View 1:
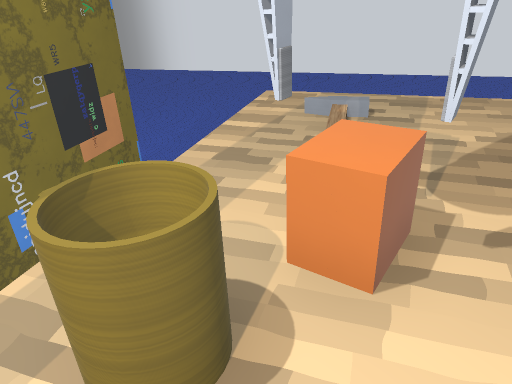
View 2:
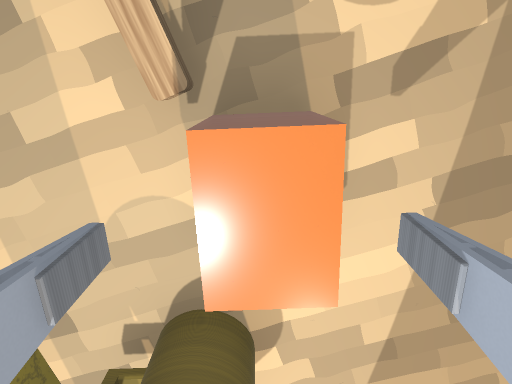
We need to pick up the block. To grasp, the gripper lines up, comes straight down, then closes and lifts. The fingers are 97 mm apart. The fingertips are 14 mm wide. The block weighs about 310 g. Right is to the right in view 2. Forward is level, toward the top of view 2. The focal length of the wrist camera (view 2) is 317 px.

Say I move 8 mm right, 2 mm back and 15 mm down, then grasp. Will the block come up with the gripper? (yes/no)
no

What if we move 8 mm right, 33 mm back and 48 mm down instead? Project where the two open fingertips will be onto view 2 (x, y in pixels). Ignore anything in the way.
(173, 257) and (364, 251)

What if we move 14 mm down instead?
(125, 224) and (381, 215)

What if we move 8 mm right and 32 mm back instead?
(142, 319) and (408, 311)
